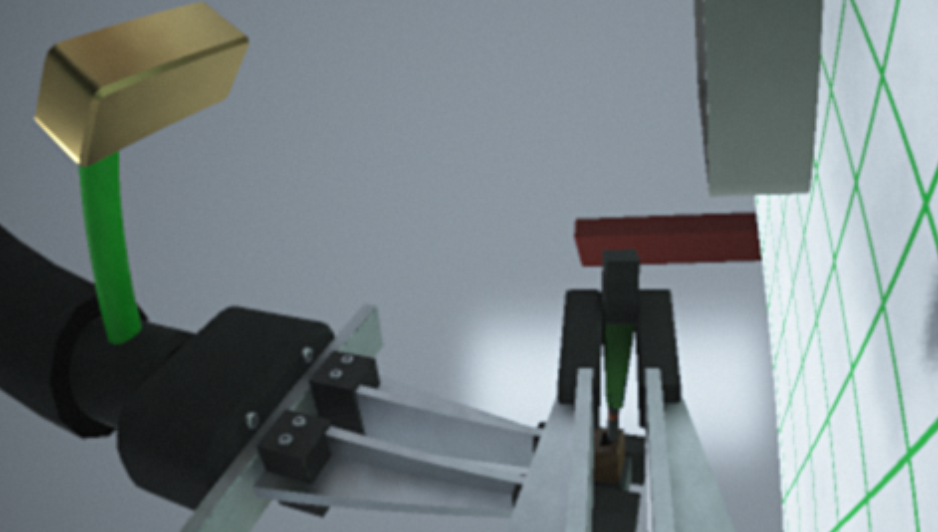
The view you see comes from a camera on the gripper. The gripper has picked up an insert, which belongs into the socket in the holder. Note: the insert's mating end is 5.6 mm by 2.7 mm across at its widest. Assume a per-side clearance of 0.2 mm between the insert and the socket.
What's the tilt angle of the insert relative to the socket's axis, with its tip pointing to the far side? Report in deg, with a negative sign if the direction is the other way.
-8

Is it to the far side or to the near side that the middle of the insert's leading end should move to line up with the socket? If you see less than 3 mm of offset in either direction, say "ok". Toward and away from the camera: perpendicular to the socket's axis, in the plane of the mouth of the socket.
ok

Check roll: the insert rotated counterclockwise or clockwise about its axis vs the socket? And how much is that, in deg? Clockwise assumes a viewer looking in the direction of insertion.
Unclear from this view: somewhere between 12° clockwise and 21° counterclockwise. A closer look or another angle would help.

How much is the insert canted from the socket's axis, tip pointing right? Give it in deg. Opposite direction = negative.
-4

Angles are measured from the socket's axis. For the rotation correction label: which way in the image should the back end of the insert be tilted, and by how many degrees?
Left, 4°
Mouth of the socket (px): (606, 439)
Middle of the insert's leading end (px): (612, 435)
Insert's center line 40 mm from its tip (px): (619, 294)
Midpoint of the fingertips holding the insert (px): (618, 310)
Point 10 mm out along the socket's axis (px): (605, 411)
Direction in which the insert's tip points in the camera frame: [-0.04, 0.94, 0.33]
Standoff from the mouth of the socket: 1.8 mm
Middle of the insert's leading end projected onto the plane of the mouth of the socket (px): (612, 440)
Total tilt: 9°
